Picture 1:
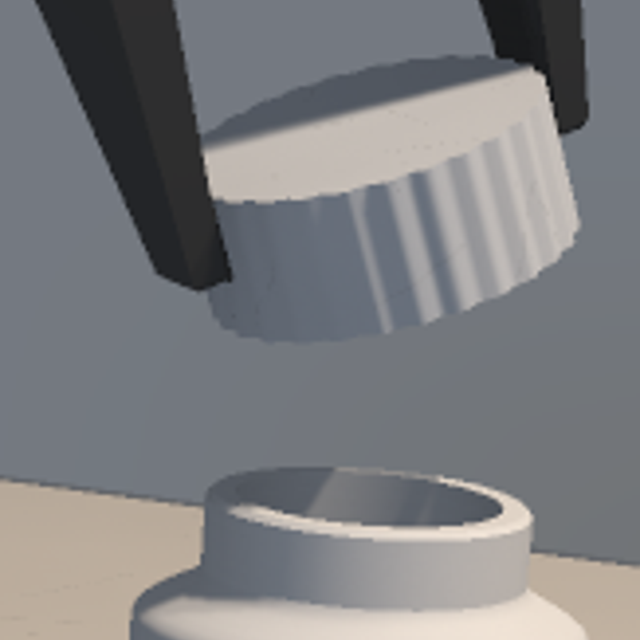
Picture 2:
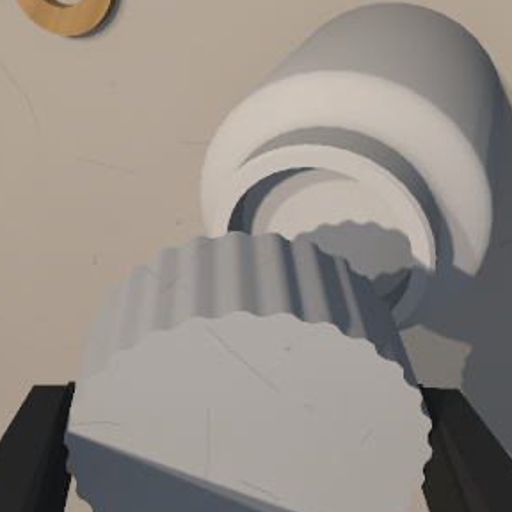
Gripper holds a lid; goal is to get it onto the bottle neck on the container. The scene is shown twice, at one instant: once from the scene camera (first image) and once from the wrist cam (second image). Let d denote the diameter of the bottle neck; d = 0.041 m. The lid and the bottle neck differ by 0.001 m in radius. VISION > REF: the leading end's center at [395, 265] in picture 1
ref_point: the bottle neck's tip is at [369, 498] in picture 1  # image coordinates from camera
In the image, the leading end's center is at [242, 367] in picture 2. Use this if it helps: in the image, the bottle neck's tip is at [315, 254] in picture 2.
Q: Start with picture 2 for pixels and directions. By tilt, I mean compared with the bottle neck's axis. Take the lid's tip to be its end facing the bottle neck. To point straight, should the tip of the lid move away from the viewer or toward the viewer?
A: toward
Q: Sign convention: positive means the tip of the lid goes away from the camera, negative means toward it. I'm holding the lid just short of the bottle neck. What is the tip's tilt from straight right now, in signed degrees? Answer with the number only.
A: 7
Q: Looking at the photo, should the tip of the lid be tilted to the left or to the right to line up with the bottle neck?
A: To the right.
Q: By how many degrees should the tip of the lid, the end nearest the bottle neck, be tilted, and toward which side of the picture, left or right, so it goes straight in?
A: 20° to the right
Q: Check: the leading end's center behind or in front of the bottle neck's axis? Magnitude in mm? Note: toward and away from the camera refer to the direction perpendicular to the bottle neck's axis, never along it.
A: 5.5 mm behind
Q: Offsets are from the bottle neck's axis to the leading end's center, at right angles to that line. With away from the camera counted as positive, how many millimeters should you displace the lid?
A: -5.5 mm
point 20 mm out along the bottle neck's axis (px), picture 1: [381, 340]
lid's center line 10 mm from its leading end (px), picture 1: [376, 191]
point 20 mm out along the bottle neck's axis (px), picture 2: [283, 316]
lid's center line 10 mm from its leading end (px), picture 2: [244, 413]
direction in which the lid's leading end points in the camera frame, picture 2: [0.01, -0.52, 0.86]
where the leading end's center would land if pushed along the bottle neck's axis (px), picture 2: [292, 272]
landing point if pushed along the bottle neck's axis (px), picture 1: [378, 490]
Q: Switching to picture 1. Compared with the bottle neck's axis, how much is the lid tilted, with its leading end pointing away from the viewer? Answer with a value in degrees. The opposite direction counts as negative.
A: +11
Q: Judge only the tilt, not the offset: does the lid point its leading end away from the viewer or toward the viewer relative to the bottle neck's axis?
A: away
